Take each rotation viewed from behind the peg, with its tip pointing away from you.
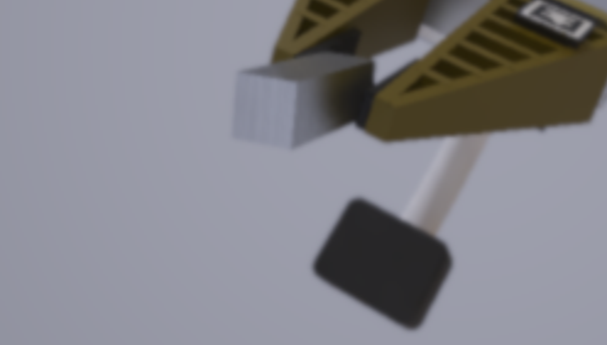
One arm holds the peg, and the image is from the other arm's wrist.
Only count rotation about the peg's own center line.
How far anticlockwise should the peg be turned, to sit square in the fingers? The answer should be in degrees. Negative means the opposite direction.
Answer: 16

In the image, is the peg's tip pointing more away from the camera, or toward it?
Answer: toward
